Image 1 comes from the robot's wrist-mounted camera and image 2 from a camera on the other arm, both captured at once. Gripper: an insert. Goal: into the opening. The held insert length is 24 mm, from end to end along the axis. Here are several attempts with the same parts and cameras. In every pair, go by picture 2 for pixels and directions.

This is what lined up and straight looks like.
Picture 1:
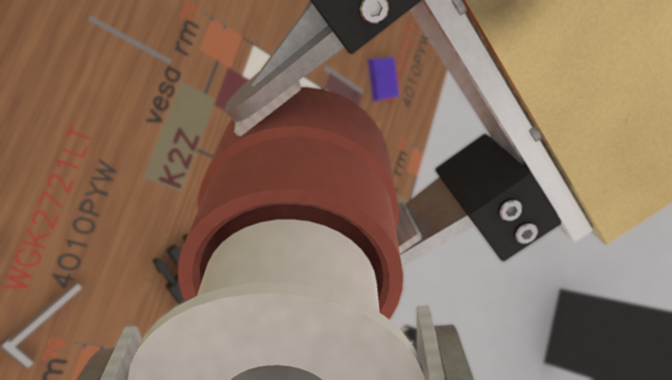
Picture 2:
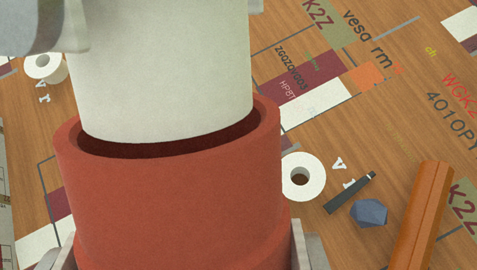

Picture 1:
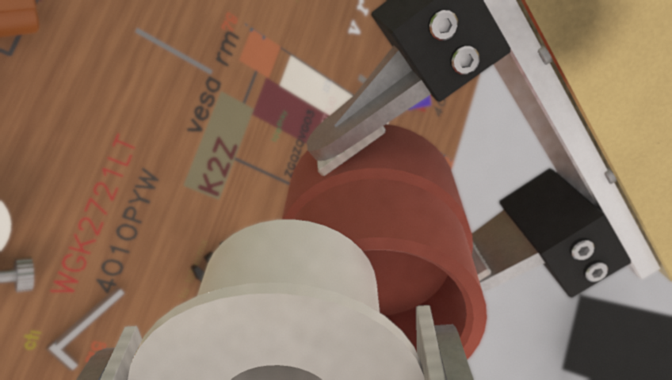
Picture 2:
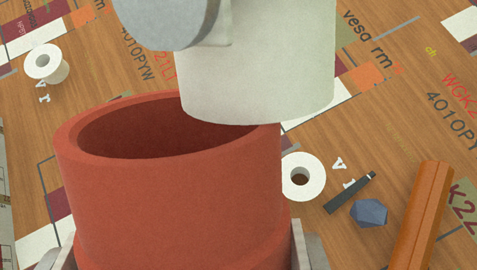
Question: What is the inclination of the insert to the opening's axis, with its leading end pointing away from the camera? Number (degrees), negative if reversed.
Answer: 2
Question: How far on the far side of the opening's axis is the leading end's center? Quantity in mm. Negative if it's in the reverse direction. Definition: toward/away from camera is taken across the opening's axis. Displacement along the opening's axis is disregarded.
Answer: 6.5
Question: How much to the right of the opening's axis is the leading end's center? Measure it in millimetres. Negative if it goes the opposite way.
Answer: 17.7
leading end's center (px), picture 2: (256,95)

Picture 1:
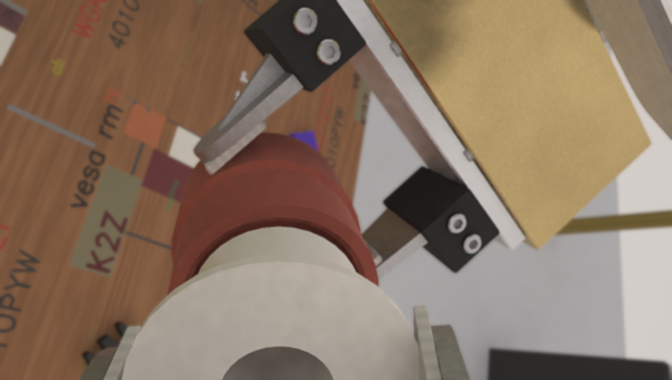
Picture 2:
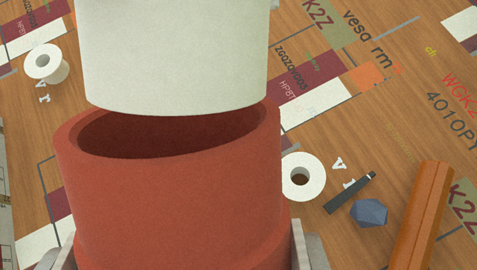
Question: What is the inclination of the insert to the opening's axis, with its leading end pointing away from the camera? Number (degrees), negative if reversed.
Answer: -1
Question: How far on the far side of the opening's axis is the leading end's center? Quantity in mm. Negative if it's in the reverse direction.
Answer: -2.2
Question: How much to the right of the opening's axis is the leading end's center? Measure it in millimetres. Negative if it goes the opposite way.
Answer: 2.2
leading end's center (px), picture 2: (179,90)

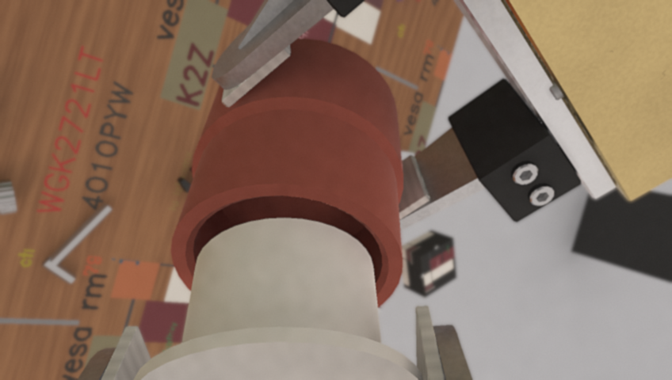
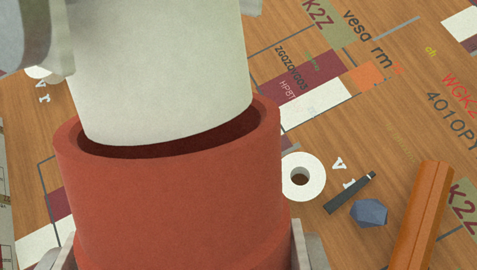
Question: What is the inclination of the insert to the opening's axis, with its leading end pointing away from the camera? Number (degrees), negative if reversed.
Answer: 0
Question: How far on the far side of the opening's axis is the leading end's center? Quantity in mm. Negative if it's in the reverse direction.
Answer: 0.2
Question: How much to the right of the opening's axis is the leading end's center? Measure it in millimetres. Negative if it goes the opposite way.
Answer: 0.1
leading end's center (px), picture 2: (170,108)

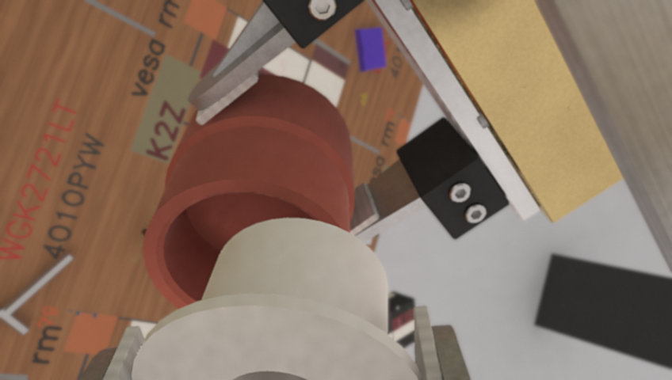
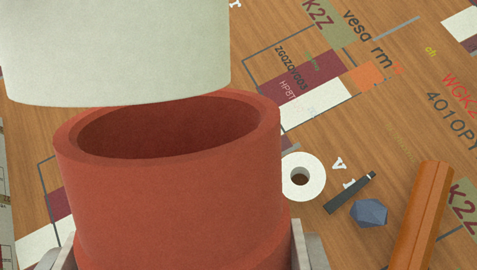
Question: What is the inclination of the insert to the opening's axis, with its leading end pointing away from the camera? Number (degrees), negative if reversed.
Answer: -4
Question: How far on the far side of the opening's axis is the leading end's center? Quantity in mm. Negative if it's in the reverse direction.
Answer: -10.3
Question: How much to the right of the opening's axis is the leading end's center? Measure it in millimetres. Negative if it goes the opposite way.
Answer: -6.3
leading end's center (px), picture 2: (127,82)
